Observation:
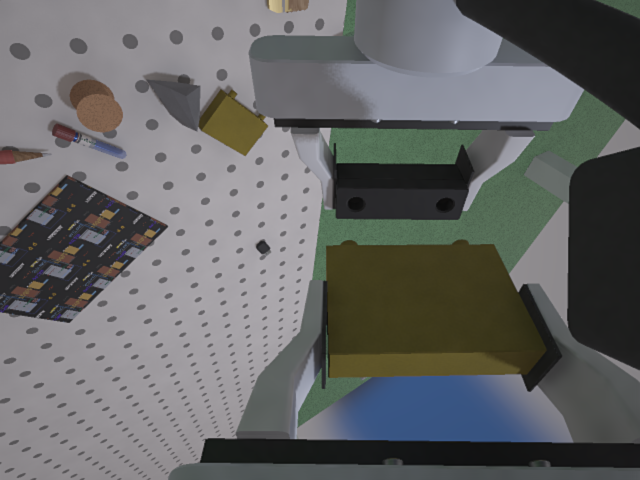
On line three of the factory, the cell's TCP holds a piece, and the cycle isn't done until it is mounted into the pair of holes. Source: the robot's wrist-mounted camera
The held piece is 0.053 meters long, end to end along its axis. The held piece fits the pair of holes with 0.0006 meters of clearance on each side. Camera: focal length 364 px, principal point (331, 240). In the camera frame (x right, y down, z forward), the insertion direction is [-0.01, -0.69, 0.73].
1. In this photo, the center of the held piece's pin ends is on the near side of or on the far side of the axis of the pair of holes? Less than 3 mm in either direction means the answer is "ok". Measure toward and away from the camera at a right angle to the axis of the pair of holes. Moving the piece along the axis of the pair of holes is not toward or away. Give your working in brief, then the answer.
Leading end at (404, 245), pair of holes at (400, 204)
Gap along the axis ≈ 40.5 mm
Pushed straight in, it lands at (391, 188)
Its miss has a component of 18.4 px to the near side
Scale that way ≈ 1.57 px/mm
Offset = 18.4 / 1.57 = 11.7 mm
Answer: near side

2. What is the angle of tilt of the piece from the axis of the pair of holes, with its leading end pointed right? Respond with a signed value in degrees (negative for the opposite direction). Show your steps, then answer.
Leading end at (404, 245)
50 mm back along its center line: (431, 356)
If it were straight, that would be at (428, 356)
The difference has a component of 3.0 px right
At about 3.25 px/mm, that's 3.0 / 3.25 = 0.9 mm
Its rear end leans asin(0.9 / 50) = 1° that way, so its leading end points left
Answer: -1

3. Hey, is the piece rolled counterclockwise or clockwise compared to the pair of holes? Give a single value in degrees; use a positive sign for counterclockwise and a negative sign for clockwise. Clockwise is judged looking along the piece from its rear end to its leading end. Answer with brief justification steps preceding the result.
Across its leading end, its midline runs from (339, 245) to (467, 244)
Matched to the pair of holes, that would run from (339, 245) to (467, 244)
So it's rolled about 0°
Answer: 0

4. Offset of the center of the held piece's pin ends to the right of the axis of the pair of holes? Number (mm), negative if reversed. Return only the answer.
-2.4

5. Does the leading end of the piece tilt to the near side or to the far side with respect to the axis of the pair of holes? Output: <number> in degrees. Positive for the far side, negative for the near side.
-1

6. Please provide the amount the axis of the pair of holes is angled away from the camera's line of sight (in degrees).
39

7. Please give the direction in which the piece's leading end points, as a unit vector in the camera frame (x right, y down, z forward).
[-0.03, -0.69, 0.72]

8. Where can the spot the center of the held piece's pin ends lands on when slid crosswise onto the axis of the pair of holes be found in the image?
(414, 262)
